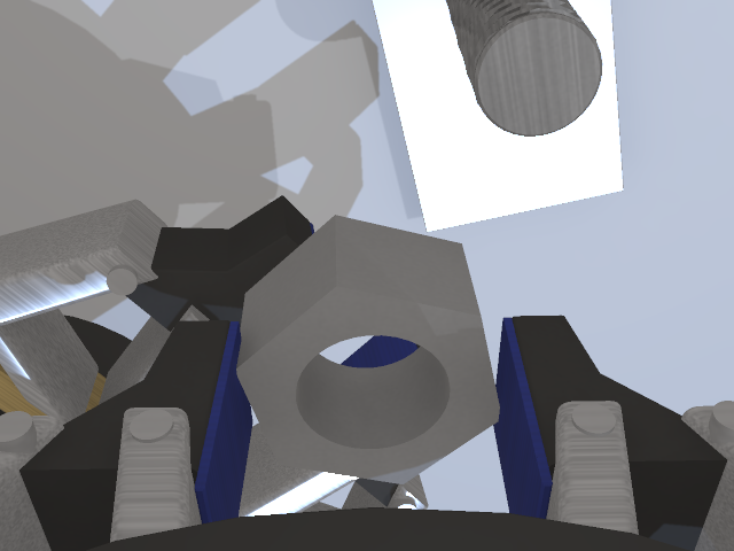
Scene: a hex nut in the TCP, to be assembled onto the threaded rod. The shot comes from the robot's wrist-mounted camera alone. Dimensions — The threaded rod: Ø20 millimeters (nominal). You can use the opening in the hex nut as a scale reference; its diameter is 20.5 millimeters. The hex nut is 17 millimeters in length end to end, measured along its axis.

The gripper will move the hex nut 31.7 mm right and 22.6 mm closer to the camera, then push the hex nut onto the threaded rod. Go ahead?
Not yet. Swing the hex nut's tail end 2.1 degrees left, pivoting on its leading end. Then make that move, and push it straight on.

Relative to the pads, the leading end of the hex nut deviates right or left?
Left
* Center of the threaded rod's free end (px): (538, 78)
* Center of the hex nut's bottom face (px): (367, 316)
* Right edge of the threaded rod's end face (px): (599, 65)
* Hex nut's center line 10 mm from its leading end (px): (370, 360)
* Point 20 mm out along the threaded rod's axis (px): (566, 135)
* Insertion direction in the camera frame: [-0.01, -0.58, 0.82]
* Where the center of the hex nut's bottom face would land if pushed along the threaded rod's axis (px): (366, 243)
